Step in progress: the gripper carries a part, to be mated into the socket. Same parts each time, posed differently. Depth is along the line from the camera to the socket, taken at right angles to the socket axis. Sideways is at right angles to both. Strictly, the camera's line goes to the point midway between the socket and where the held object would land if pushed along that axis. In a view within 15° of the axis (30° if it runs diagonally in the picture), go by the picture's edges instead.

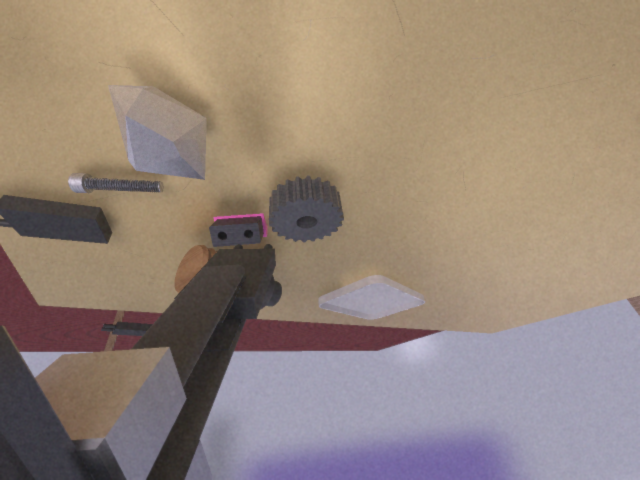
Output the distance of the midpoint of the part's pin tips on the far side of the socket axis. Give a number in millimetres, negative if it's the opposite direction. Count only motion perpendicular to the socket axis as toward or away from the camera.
-10.5
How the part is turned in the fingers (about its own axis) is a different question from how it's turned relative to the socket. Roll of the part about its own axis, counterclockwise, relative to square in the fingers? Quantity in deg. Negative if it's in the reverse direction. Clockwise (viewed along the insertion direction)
-3

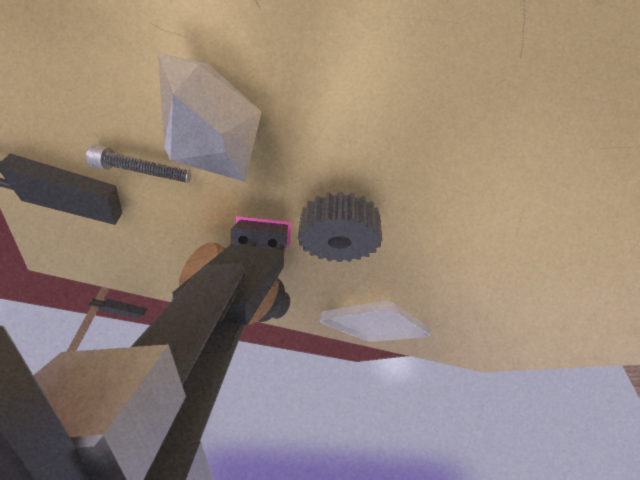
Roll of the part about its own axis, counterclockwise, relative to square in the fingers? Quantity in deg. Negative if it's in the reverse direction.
-7

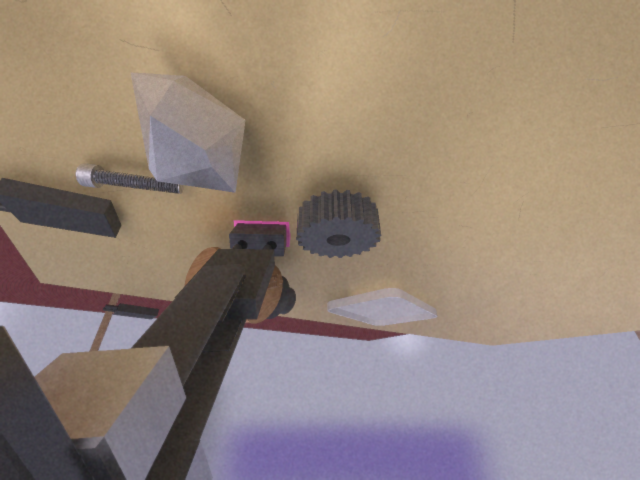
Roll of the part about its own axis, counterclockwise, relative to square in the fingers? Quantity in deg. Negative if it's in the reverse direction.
-5

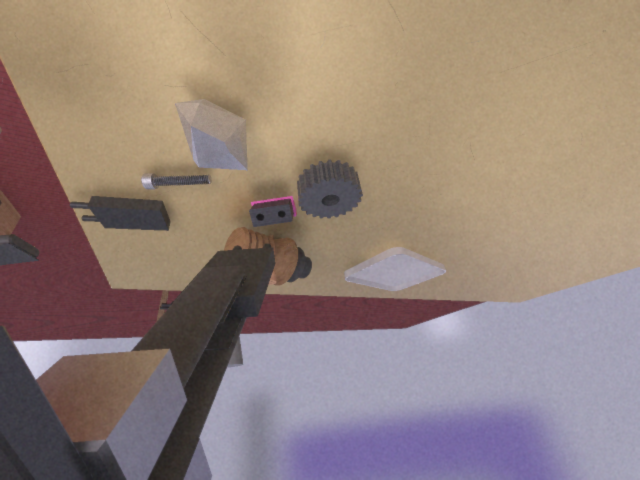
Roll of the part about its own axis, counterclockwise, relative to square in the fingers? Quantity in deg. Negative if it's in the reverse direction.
0

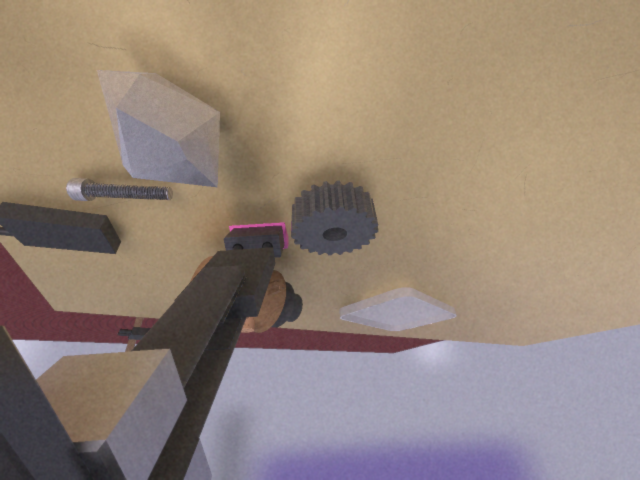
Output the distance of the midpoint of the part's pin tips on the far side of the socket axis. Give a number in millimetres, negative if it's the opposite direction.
0.0
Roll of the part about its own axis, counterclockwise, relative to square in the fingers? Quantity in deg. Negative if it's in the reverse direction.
0

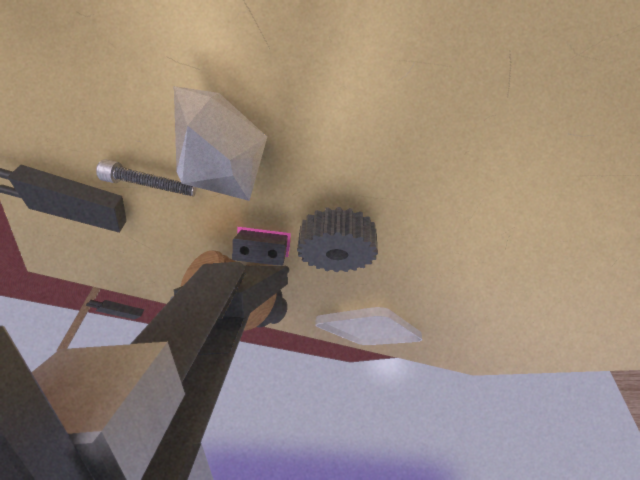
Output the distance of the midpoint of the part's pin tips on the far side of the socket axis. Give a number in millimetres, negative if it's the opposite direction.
2.2
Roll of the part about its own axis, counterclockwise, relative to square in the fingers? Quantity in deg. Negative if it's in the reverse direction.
2

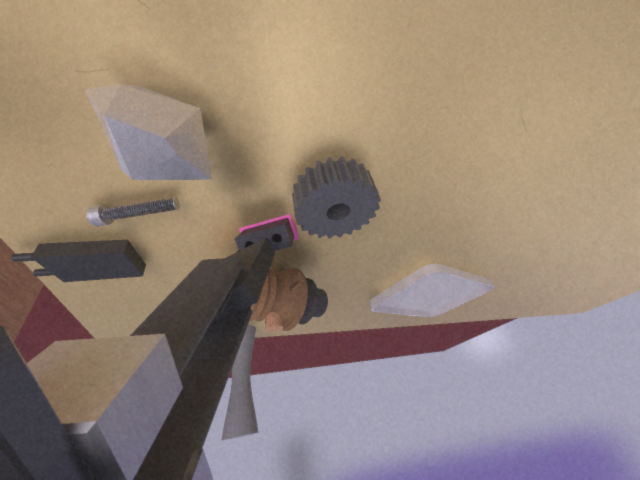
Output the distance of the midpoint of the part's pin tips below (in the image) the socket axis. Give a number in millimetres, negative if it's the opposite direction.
1.7
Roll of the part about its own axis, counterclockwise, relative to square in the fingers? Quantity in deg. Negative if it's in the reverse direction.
23

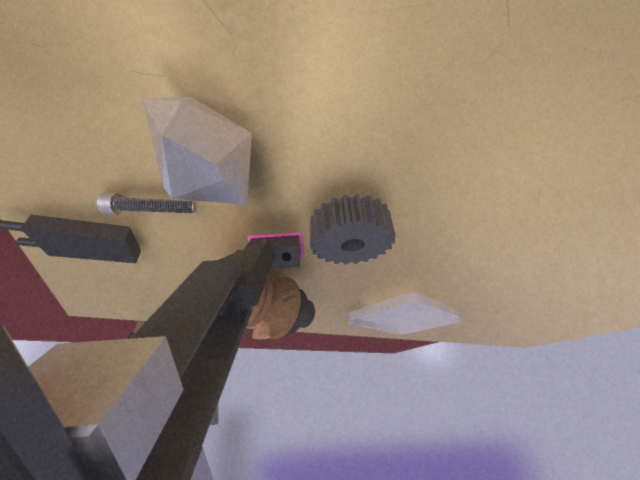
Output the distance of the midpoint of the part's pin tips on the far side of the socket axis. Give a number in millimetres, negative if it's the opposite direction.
-1.9
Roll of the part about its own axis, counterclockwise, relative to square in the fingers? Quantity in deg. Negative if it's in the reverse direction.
20
